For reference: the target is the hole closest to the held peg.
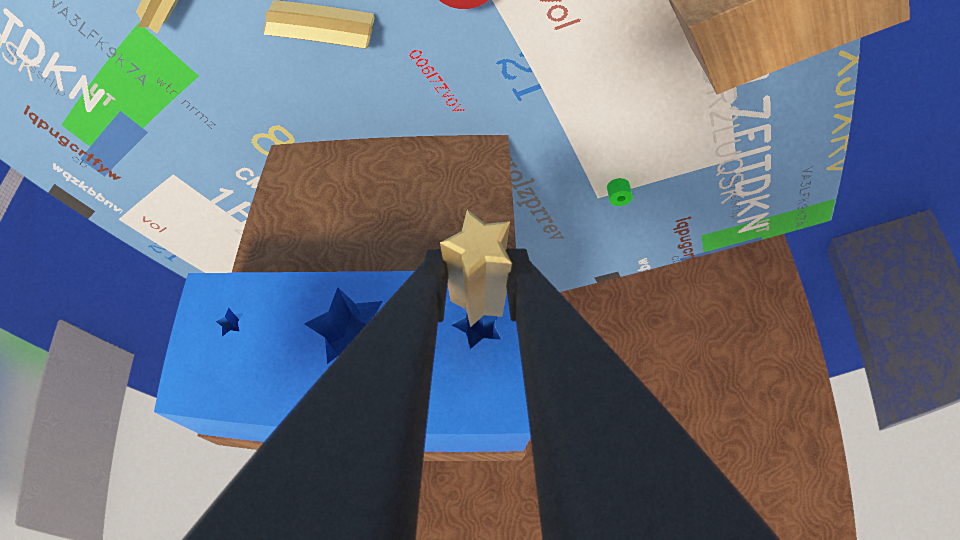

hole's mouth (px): [478, 324]
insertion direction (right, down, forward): [0.01, 0.51, 0.86]
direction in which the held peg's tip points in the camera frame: [0.01, 0.35, 0.94]
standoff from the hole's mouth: 14 mm
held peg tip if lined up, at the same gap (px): [478, 309]
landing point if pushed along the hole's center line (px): [479, 317]
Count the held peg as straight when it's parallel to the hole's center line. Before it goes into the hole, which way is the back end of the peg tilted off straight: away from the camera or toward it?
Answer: The back end is tilted 10.1° toward the camera.
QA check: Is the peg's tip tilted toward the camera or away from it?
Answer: The tip is tilted 10.1° away from the camera.
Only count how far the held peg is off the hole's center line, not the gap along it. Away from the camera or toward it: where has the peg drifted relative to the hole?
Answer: Away from it
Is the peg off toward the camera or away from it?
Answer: away
